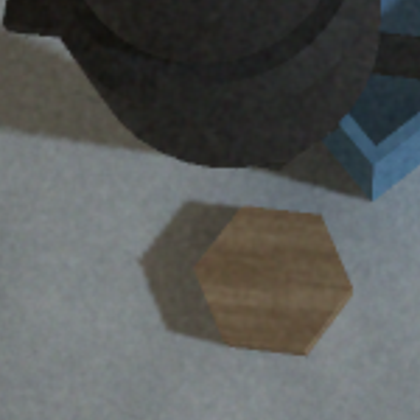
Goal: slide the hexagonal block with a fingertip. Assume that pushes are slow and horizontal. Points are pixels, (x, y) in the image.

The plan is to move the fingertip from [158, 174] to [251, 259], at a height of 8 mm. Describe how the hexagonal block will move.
It slides along with almost no turn.
